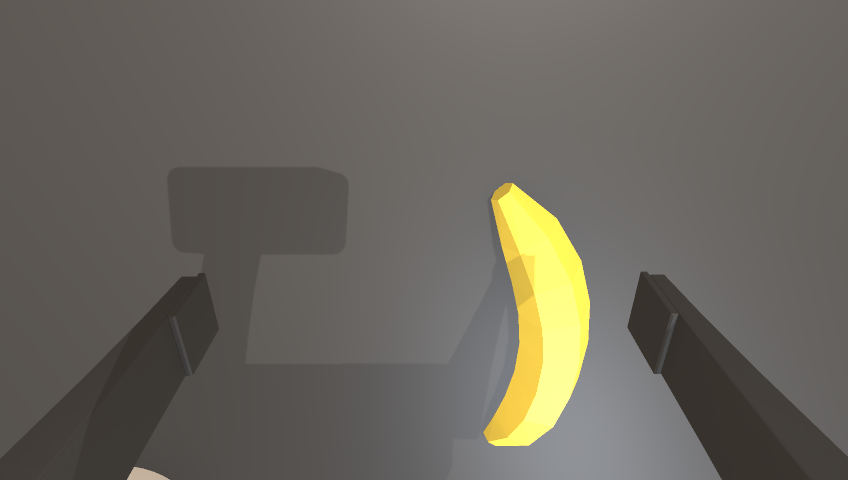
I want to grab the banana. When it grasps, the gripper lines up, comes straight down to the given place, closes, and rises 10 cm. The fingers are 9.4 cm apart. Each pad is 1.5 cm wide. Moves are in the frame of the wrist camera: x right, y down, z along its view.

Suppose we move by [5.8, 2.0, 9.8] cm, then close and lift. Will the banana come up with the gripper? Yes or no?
Yes

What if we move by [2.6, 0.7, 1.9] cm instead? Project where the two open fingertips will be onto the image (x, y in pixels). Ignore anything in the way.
[342, 319] and [701, 318]

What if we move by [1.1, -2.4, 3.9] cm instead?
[303, 205] and [614, 204]

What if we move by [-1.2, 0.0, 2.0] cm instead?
[201, 291] and [557, 290]

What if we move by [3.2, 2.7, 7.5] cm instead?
[383, 347] and [633, 346]

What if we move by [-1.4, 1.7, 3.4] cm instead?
[215, 344] and [537, 342]

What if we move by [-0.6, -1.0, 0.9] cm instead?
[202, 255] and [592, 253]
